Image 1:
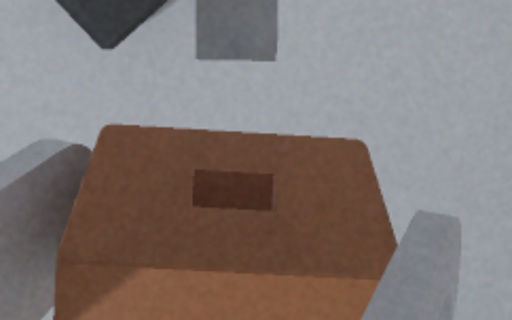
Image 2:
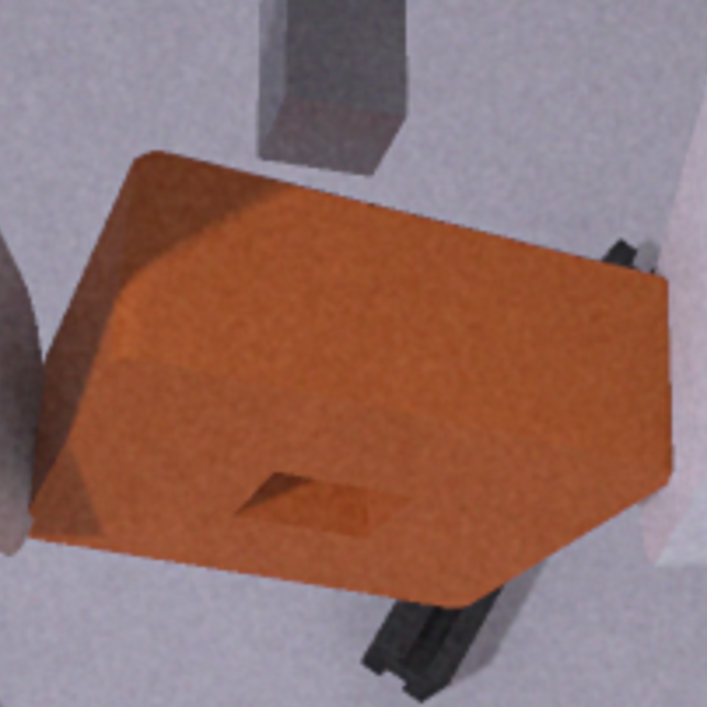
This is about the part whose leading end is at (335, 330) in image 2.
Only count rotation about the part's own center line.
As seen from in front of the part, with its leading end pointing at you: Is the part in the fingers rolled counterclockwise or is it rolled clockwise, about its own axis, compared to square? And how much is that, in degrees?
Counterclockwise, 22°
